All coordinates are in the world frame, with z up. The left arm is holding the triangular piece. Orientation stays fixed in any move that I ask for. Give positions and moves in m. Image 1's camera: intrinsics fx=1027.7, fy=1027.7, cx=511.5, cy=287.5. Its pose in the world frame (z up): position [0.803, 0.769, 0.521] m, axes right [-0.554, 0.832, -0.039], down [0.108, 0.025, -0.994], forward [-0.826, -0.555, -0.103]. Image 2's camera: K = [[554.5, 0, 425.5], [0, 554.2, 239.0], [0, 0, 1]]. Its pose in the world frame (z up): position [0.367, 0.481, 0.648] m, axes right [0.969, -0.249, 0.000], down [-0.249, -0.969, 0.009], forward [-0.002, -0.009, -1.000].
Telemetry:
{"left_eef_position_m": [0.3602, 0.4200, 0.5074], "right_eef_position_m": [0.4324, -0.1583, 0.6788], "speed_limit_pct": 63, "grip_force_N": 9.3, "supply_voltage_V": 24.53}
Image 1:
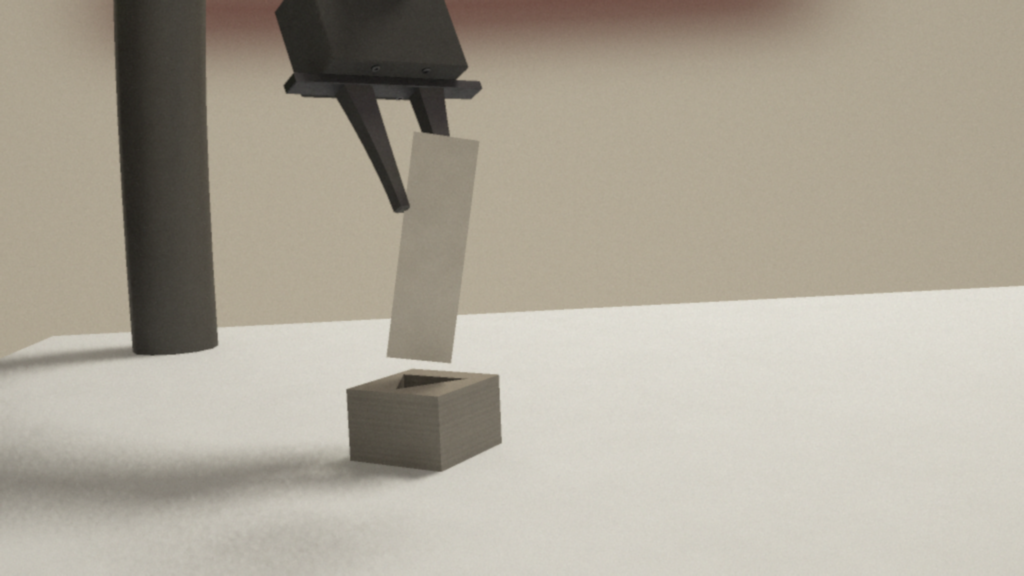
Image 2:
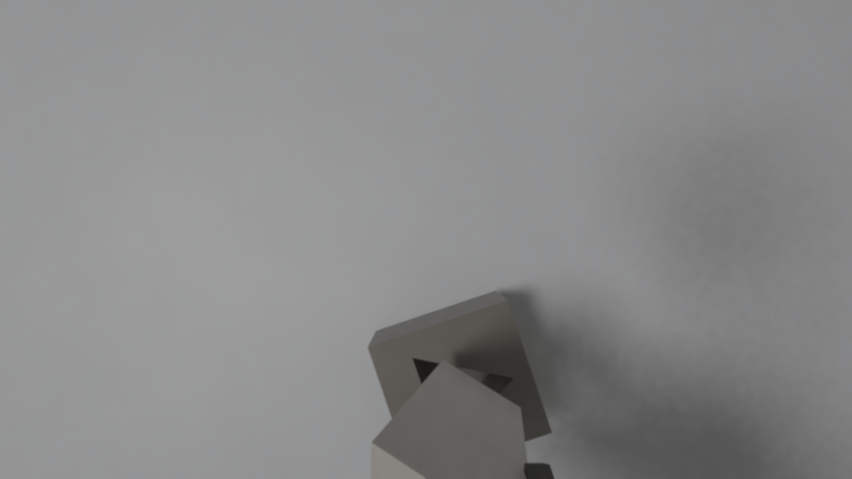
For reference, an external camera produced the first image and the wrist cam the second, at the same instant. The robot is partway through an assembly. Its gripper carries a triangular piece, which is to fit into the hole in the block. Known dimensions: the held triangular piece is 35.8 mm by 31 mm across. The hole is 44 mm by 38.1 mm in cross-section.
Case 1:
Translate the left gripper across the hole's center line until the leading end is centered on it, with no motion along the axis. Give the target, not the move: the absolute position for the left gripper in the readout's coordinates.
[0.3564, 0.4203, 0.5074]

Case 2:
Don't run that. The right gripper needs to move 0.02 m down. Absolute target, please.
[0.4324, -0.1583, 0.6588]
